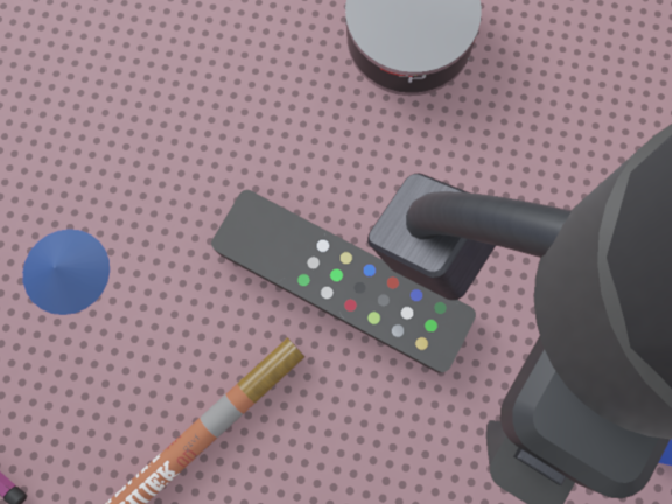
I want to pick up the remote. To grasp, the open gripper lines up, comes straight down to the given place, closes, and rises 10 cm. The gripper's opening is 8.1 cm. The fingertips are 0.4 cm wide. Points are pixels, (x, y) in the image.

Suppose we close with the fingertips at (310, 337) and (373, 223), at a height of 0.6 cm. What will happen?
It's held firmly, and lifts cleanly.
